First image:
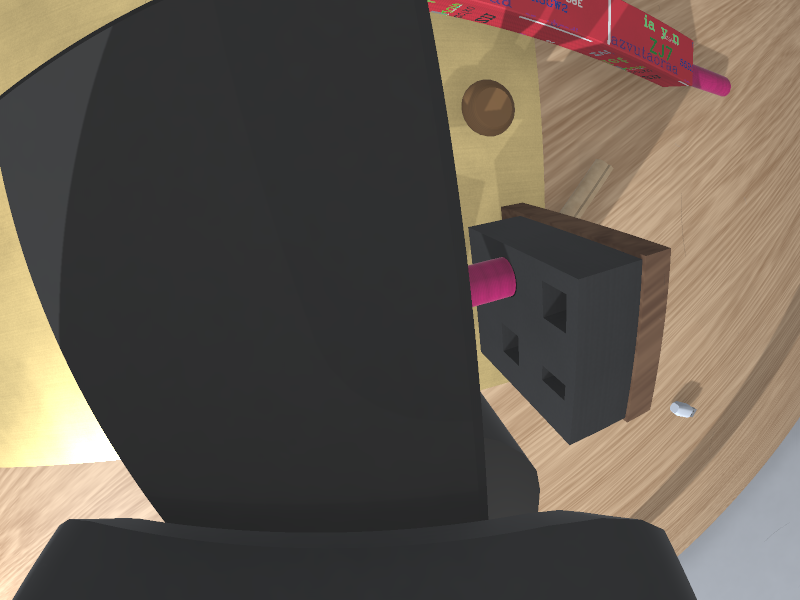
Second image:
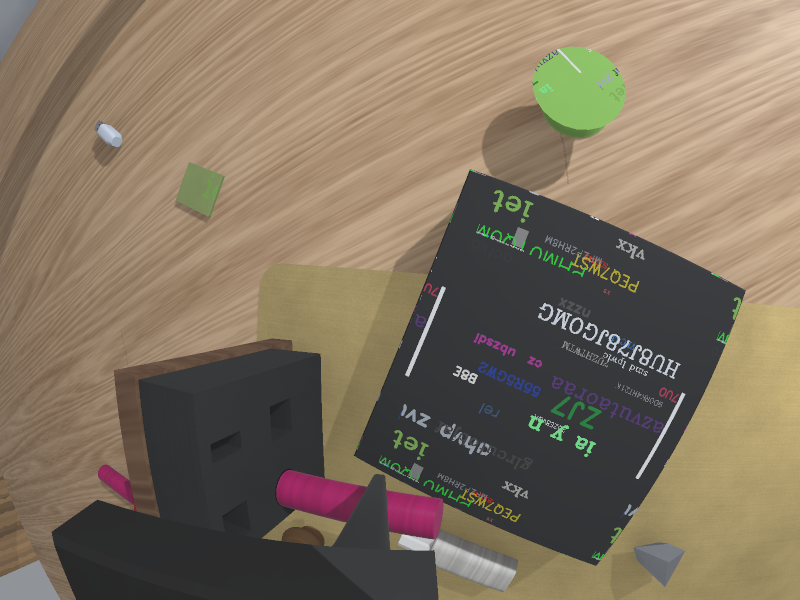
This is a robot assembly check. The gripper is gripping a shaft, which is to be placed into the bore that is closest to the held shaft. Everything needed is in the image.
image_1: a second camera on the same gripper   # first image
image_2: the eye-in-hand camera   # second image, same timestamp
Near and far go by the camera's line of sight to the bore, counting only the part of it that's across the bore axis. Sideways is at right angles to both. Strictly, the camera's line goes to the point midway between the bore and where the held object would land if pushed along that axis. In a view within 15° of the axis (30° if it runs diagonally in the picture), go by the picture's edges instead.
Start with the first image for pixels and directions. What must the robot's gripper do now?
It's lined up and straight, so slide it straight in.
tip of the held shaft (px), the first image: (505, 276)
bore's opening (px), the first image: (506, 276)
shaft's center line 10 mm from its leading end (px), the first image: (481, 283)
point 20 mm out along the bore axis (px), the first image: (456, 290)
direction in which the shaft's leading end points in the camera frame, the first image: [0.95, -0.24, 0.19]
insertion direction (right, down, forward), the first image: [0.95, -0.24, 0.19]
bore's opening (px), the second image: (286, 487)
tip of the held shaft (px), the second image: (286, 488)
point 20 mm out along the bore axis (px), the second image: (332, 499)
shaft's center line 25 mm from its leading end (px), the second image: (345, 502)
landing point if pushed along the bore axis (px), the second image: (286, 487)
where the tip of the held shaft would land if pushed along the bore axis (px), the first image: (506, 276)
